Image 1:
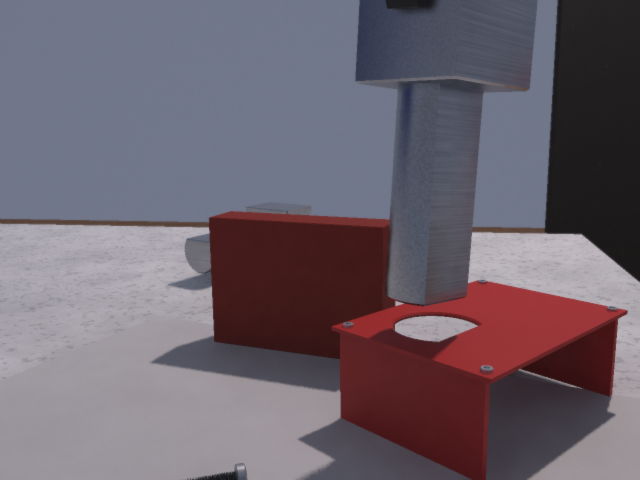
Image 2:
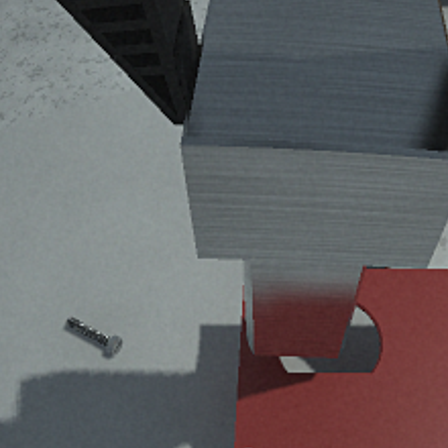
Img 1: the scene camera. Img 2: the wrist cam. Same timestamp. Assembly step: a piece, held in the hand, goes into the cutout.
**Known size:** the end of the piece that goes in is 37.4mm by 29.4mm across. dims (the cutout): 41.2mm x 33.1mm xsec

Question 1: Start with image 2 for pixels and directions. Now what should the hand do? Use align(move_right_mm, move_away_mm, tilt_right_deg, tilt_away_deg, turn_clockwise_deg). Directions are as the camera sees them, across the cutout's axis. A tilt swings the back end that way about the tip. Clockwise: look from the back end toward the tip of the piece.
align(12.5, 2.8, -5, 0, 0)
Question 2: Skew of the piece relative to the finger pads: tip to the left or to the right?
Left
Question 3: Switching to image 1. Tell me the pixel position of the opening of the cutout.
(437, 325)
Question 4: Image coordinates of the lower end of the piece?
(426, 297)
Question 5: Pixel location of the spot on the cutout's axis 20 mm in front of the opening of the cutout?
(438, 284)
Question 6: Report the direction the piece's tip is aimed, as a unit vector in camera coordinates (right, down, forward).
[-0.05, 0.99, 0.14]
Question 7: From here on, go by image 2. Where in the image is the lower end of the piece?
(296, 331)
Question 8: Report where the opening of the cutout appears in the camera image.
(329, 342)
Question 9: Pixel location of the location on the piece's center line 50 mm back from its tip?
(304, 262)
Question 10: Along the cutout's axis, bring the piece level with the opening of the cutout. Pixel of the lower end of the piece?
(297, 349)
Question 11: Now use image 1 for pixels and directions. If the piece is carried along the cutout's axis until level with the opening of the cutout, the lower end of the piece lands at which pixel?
(425, 333)
